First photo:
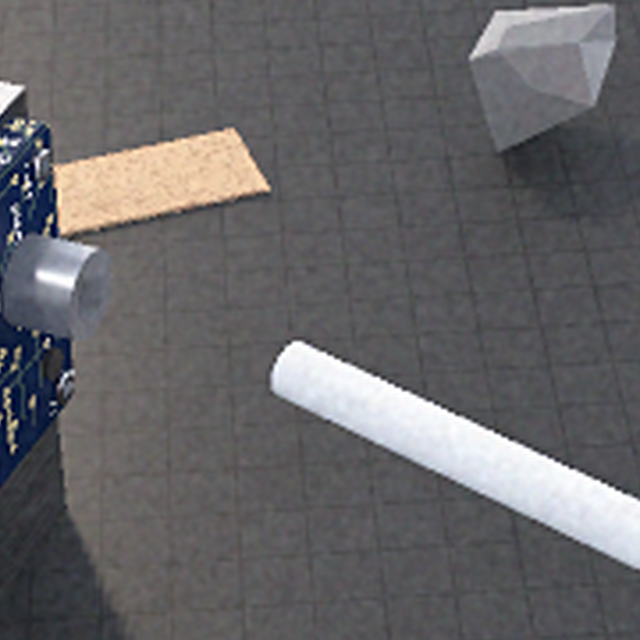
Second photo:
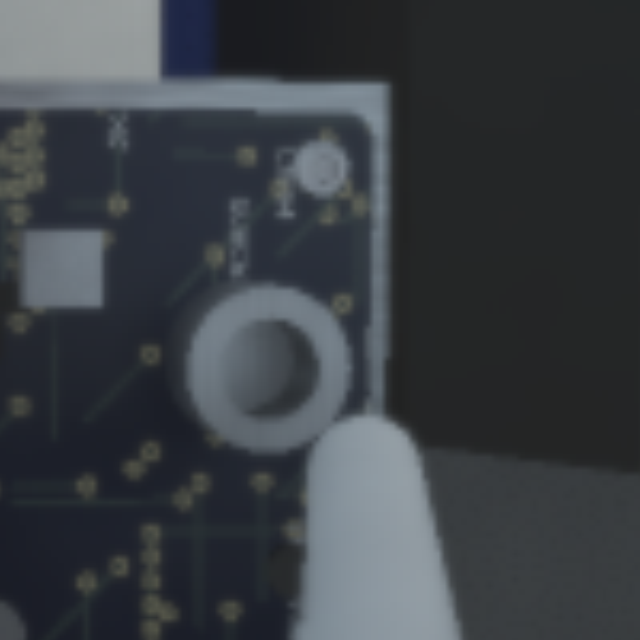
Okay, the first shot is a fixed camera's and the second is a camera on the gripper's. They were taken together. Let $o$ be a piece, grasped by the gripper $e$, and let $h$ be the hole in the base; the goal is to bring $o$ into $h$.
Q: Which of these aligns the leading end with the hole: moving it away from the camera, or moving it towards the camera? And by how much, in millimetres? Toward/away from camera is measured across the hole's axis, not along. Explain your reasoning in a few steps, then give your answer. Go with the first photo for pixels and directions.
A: The first photo: leading end at (288, 368), hole at (91, 295)
The second photo: leading end at (364, 471), hole at (269, 369)
Let g be the gap along the axis, d the offset away from the first photo's camera, and s the offset downward in the first photo
s ≈ 3.8 mm
In the first photo it looks 32.9 mm out along the axis: 0.91 g + 0.41 d = 32.9
In the second photo it looks 10.0 mm out along the axis: 0.22 g + 0.92 d - 0.32 s = 10.0
Solving: g = 34.4 mm, d = 4.0 mm
Answer: towards, 4.0 mm
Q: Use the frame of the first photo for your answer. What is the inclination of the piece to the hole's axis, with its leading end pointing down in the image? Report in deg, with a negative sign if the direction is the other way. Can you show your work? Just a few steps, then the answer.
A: Leading end at (288, 368)
50 mm back along its center line: (558, 496)
If it were straight, that would be at (590, 442)
The difference has a component of 59.5 px down in the image
At about 6.74 px/mm, that's 59.5 / 6.74 = 8.8 mm
Its rear end leans asin(8.8 / 50) = 10° that way, so its leading end points up in the image
Answer: -10
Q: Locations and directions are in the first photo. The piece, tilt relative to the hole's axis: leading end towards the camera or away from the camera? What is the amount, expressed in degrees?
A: away, 8 deg
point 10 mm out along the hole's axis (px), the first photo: (146, 308)
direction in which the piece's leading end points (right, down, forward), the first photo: [-0.81, -0.31, 0.50]
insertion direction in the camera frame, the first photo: [-0.92, -0.18, 0.35]
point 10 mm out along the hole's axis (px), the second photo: (293, 378)
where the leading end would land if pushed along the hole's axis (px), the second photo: (274, 428)
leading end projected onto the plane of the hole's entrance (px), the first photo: (95, 320)
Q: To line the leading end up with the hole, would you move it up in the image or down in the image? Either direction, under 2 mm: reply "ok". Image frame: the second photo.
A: up
